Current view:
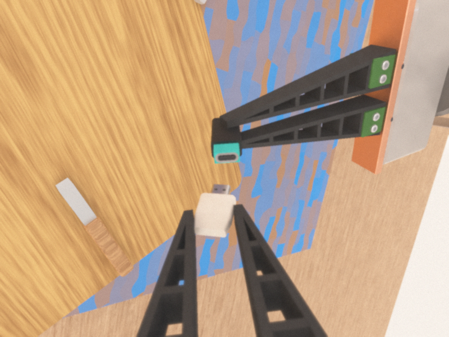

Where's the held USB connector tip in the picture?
[221, 186]
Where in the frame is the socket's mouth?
[226, 157]
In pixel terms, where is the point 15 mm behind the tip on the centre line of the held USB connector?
[214, 212]
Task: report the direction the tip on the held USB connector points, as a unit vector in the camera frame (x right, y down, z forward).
[0.18, -0.69, 0.71]
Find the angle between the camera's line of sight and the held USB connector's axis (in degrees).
48
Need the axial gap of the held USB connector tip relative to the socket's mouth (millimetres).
13.3
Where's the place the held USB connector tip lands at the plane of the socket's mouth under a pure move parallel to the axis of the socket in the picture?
[221, 170]
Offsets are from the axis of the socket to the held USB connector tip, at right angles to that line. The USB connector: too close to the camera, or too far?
Too far
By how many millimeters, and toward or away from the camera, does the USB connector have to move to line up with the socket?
6.7 mm toward the camera.
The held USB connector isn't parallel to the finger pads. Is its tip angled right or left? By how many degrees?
16 degrees right
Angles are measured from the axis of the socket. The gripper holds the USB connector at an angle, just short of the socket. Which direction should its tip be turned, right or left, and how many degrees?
Left, 11 degrees
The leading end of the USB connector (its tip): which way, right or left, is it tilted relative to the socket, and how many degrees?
Right, 11°
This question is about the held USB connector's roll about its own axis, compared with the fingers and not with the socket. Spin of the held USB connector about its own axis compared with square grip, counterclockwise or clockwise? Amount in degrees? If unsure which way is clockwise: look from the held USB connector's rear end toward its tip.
3 degrees counterclockwise
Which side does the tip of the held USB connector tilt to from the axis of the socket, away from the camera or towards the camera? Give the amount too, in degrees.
13 degrees towards
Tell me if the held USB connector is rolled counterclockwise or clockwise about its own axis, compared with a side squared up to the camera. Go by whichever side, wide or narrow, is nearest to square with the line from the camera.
counterclockwise
